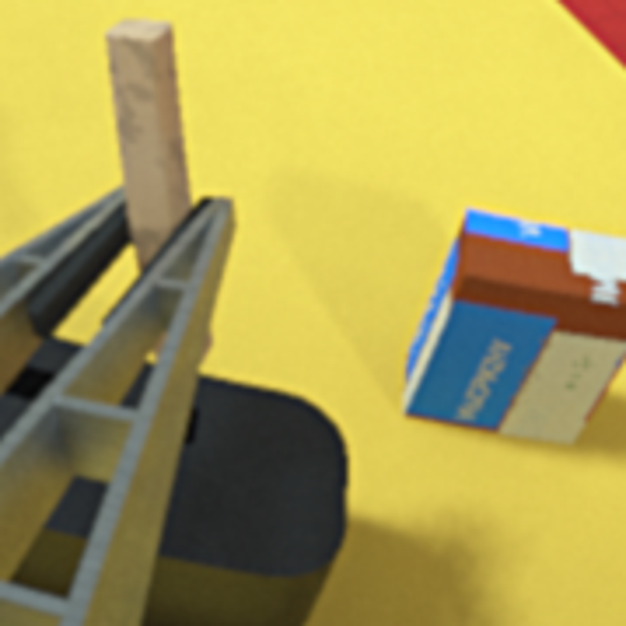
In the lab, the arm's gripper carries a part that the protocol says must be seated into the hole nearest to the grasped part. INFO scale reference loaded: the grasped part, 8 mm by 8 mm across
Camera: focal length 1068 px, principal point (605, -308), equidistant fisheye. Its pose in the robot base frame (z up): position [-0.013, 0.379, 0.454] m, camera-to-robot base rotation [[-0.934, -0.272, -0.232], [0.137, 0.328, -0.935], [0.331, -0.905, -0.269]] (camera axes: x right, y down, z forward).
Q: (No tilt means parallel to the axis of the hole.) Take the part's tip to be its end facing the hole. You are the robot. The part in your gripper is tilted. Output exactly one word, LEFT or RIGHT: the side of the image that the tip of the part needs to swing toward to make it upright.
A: LEFT
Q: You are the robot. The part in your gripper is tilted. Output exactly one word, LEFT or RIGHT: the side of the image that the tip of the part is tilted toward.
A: RIGHT
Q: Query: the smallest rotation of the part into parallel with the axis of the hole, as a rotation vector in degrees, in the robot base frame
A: [-19, -16, 0]
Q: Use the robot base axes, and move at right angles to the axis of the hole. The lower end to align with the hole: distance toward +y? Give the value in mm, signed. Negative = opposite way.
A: 1.0
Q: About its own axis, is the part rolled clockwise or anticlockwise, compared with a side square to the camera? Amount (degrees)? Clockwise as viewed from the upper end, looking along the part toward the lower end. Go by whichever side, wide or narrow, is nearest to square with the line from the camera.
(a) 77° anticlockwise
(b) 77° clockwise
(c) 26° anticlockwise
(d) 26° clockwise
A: d
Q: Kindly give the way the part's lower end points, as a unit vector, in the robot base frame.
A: [-0.27, 0.33, -0.90]
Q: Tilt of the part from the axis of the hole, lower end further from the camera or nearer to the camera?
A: nearer
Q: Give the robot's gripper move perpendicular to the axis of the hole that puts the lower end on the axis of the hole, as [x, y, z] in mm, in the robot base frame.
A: [0.1, 1.0, 0.0]
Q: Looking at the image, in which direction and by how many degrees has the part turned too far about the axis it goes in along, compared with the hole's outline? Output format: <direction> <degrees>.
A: clockwise 11
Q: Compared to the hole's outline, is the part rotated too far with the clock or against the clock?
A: with
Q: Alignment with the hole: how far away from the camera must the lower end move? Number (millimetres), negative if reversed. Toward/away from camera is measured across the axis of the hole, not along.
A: -1.0
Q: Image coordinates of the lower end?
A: (184, 350)
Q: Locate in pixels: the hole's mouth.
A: (173, 421)
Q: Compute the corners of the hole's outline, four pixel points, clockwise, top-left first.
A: (152, 396), (200, 407), (194, 446), (145, 434)
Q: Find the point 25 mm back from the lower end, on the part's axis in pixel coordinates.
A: (161, 213)
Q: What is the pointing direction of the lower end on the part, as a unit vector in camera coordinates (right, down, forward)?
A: [0.00, 1.00, 0.00]
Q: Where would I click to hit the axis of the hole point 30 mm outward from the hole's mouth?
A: (187, 325)
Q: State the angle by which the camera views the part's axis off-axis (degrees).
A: 56
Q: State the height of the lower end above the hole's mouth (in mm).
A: 21.3
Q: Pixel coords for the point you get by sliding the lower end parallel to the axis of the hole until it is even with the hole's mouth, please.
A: (174, 416)
